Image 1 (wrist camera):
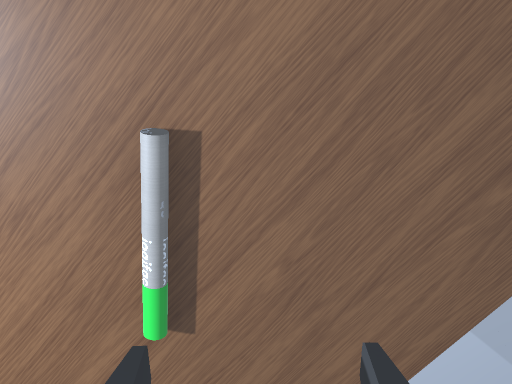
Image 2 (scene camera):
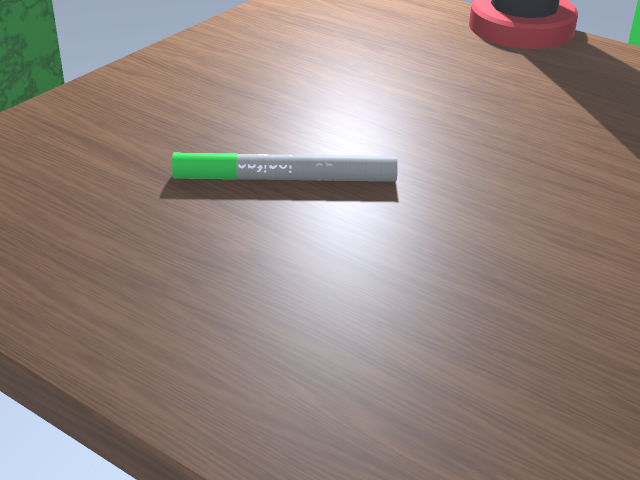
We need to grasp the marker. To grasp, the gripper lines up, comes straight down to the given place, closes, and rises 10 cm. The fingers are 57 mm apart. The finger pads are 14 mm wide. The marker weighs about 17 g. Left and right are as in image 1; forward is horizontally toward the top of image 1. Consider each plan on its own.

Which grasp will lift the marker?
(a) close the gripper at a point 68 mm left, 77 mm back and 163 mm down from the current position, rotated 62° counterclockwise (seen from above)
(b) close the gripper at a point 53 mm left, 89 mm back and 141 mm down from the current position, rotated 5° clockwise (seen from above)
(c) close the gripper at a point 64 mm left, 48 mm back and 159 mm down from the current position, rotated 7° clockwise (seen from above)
(c)
